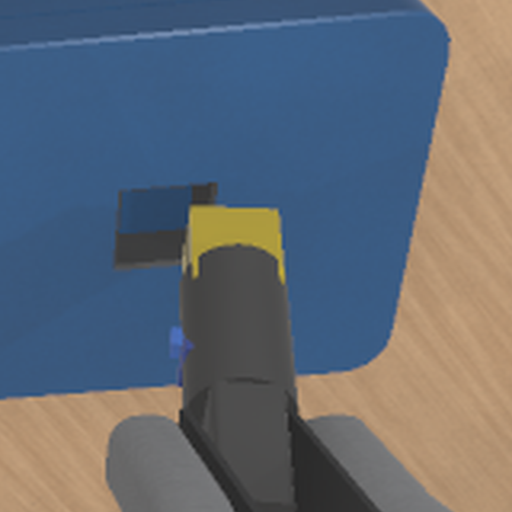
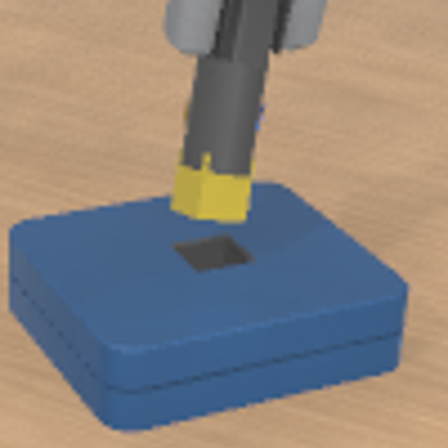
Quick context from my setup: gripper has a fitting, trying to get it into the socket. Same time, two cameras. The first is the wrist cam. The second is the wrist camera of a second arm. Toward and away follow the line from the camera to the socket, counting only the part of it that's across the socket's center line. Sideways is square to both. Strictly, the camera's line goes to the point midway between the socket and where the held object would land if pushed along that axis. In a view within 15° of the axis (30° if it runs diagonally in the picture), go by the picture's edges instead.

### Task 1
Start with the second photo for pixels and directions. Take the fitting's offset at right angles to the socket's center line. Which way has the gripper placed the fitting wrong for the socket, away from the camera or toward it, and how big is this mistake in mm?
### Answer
Toward the camera, 6.8 mm.
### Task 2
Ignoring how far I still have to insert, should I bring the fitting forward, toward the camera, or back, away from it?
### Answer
I should bring it back.
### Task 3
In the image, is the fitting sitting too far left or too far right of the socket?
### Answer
Left
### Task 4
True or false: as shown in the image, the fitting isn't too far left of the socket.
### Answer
False
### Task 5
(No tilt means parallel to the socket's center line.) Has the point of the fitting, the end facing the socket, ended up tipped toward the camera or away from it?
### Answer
Toward the camera
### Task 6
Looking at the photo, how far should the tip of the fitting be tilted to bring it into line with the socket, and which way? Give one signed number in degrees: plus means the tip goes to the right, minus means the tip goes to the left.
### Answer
5°
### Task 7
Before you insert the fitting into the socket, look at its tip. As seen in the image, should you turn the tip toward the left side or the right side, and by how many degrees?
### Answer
The right side, 5 degrees
